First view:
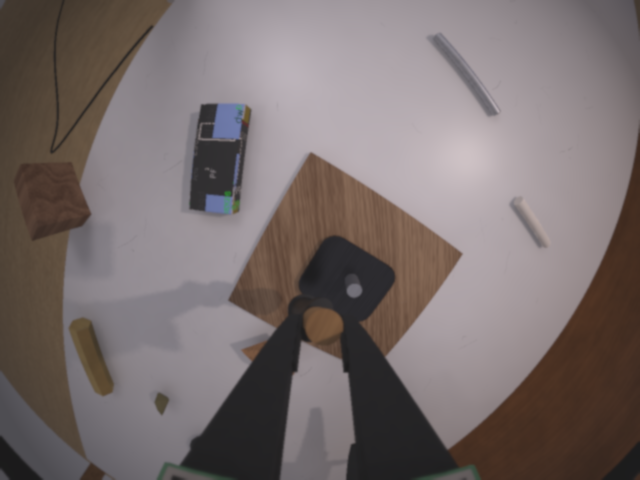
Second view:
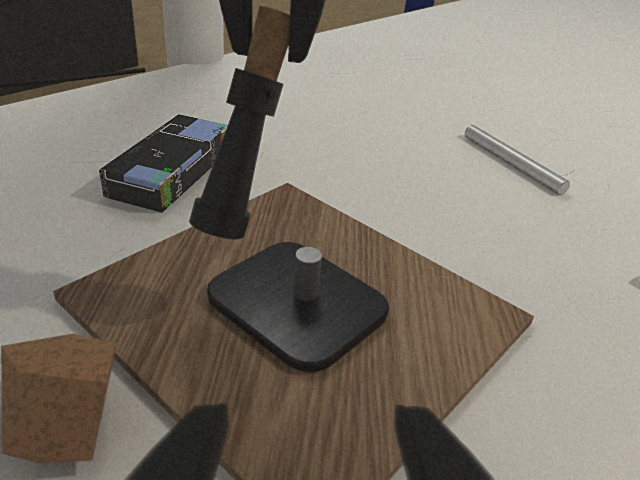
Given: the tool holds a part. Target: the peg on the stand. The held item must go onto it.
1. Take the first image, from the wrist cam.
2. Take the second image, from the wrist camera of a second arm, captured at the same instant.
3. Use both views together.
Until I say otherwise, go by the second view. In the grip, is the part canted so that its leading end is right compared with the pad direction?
no

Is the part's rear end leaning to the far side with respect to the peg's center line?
yes

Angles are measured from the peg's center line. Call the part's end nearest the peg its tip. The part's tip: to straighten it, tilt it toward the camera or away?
Away, by 21°.

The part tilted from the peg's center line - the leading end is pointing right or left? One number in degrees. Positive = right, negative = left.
-15

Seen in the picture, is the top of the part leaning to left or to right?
right

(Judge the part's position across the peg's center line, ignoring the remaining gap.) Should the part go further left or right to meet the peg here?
right

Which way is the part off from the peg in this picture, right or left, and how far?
Left, 32 mm
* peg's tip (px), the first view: [354, 290]
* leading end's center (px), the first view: [303, 310]
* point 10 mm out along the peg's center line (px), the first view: [356, 297]
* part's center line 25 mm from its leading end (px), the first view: [308, 313]
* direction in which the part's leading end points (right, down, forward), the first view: [-0.16, 0.19, 0.97]
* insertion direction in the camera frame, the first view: [0.01, -0.22, 0.97]
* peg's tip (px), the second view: [308, 254]
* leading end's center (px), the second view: [216, 229]
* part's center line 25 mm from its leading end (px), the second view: [236, 159]
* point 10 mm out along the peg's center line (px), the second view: [310, 231]
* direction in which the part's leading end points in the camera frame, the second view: [-0.30, 0.93, 0.22]
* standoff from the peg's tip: 0.010 m
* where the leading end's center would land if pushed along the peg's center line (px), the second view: [217, 252]
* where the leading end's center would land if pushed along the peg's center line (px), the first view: [304, 302]

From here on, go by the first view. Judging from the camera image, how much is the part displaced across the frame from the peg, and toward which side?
32 mm toward the left

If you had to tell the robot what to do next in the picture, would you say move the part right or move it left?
I'd say move it right.

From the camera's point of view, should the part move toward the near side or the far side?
Toward the near side.

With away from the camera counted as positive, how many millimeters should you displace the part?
-6 mm
